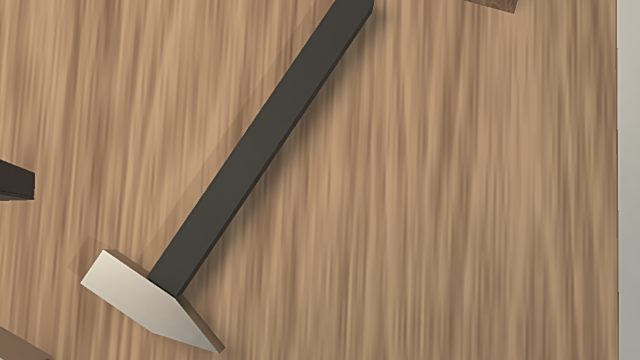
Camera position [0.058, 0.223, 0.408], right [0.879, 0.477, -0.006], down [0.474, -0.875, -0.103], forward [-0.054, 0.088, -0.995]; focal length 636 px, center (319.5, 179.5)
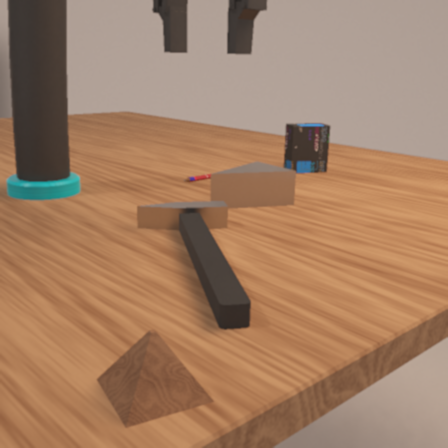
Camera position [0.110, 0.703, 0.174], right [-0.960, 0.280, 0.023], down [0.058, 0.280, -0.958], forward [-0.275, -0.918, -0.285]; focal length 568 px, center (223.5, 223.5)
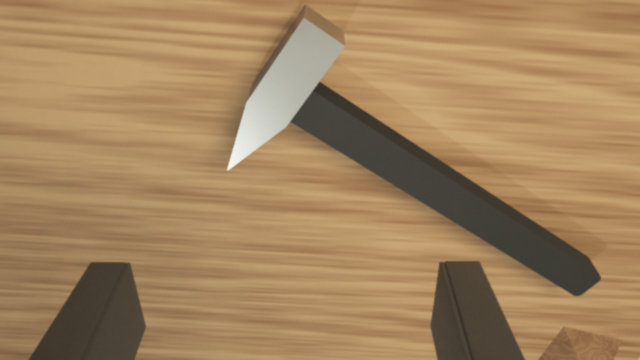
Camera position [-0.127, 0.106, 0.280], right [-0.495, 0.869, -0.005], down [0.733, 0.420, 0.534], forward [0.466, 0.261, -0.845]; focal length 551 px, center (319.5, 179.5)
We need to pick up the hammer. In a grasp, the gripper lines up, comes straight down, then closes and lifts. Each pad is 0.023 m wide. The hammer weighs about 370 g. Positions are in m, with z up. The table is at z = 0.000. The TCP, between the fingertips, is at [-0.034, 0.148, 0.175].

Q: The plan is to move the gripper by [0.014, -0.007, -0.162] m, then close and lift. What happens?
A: It's held firmly, and lifts cleanly.

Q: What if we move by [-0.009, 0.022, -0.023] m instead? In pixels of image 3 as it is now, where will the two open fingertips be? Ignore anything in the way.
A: [240, 248] and [499, 248]

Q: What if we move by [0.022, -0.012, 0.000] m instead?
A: [69, 331] and [350, 331]
